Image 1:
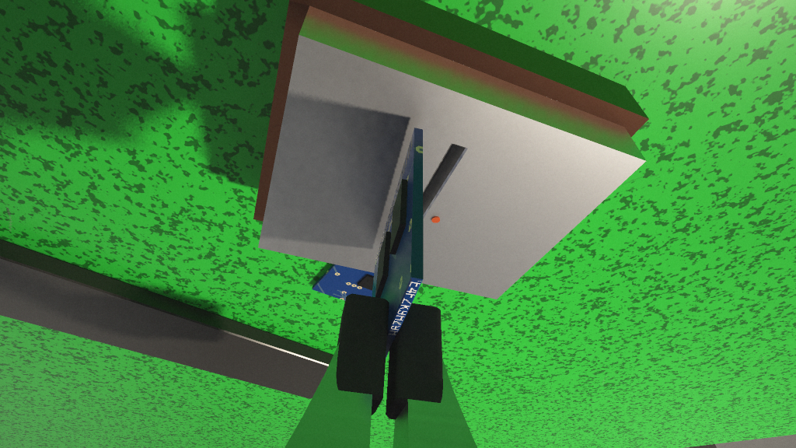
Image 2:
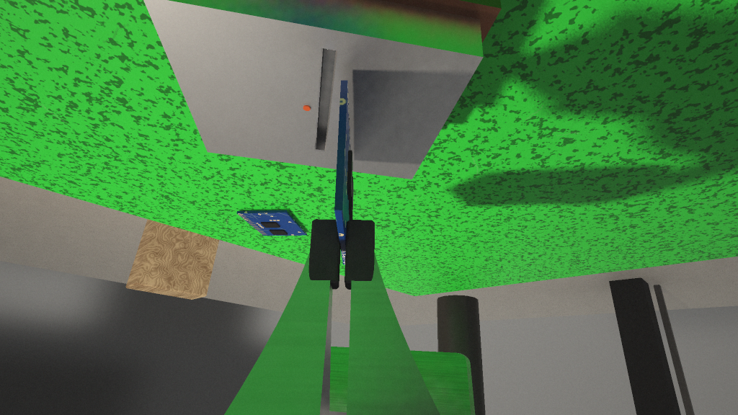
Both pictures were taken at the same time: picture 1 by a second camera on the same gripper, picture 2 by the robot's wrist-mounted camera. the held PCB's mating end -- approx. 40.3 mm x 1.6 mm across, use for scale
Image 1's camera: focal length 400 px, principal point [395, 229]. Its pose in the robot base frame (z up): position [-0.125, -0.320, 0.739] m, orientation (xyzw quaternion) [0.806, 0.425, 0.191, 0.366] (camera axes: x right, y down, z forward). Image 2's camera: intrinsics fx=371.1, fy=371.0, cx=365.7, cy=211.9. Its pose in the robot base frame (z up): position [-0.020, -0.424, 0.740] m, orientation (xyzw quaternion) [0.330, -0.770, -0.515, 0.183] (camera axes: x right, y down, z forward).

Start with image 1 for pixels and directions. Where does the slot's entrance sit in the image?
[417, 214]
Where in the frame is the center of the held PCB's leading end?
[395, 204]
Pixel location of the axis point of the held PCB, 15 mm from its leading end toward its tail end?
[391, 258]
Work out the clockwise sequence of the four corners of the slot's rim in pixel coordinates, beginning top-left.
[452, 145], [465, 149], [392, 264], [382, 262]
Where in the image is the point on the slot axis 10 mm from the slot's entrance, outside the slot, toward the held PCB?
[419, 247]
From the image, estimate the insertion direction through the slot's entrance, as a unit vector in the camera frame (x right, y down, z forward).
[0.00, -0.75, 0.66]
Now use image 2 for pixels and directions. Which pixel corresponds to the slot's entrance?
[323, 110]
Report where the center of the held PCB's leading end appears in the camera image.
[347, 131]
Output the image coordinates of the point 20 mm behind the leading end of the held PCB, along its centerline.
[344, 194]
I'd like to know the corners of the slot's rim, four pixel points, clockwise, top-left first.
[322, 49], [335, 51], [324, 151], [315, 150]
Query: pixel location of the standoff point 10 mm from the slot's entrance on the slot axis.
[319, 140]
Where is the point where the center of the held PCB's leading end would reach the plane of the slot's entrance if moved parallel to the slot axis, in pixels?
[348, 122]
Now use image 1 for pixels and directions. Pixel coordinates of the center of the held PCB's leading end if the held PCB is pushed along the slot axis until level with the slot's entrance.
[395, 195]
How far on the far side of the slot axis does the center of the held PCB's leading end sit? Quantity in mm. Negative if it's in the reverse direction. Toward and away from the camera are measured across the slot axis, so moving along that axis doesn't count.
-6.4
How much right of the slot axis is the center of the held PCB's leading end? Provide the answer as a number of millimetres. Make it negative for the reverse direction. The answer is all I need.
-5.1
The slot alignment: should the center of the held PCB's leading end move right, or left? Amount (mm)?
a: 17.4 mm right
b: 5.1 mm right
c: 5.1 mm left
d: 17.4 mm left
b
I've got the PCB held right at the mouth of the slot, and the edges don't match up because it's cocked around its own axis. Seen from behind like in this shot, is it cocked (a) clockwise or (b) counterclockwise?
b
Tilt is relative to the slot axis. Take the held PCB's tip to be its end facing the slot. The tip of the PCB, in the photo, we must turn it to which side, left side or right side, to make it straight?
left
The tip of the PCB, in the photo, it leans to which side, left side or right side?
right
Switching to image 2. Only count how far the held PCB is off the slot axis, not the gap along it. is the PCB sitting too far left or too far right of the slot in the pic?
too far right
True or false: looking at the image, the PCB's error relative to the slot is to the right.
True
